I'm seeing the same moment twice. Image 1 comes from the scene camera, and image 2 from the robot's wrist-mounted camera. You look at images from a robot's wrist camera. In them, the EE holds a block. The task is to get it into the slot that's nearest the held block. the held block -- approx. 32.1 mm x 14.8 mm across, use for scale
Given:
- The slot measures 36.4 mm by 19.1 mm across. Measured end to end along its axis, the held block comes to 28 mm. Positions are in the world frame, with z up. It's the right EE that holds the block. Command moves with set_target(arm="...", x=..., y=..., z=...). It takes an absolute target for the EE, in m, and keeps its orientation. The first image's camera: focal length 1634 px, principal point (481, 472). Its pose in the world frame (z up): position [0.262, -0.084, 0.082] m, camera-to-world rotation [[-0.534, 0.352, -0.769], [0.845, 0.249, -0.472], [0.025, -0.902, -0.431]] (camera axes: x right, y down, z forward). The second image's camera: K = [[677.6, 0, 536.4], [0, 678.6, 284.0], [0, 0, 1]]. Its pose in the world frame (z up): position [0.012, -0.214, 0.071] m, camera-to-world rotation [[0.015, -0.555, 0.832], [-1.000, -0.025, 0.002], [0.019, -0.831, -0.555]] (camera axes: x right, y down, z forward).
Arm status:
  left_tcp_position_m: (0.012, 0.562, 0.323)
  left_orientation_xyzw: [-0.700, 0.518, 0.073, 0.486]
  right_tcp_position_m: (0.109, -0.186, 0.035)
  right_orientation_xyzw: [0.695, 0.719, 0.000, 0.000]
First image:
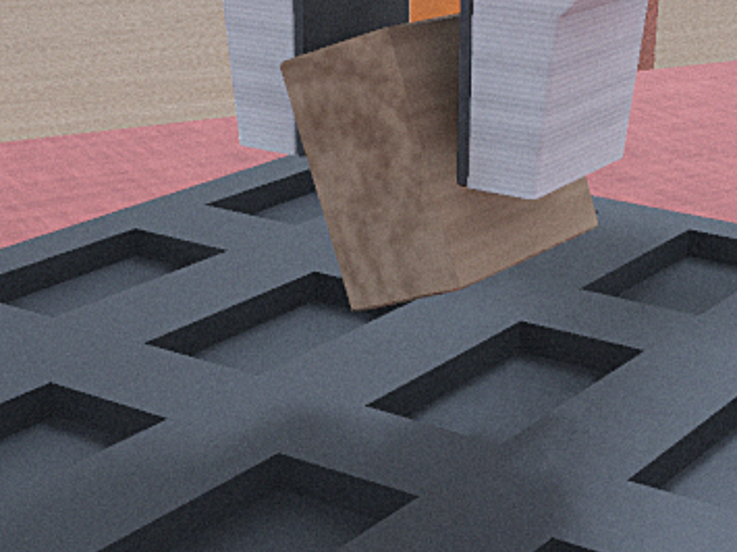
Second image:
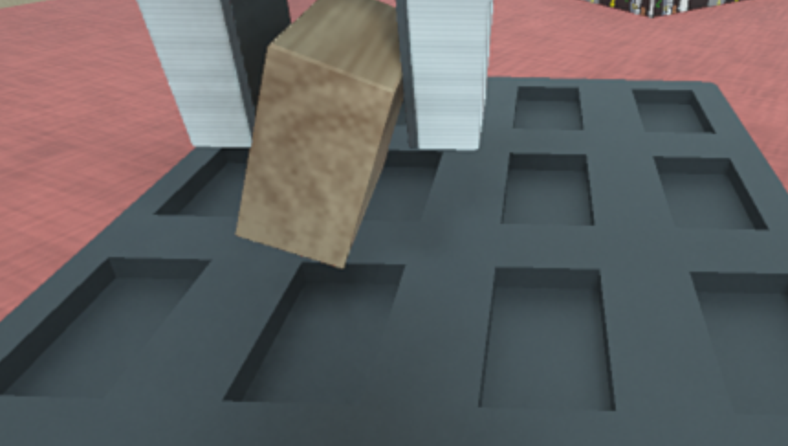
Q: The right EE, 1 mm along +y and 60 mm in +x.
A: set_target(arm="right", x=0.169, y=-0.185, z=0.035)
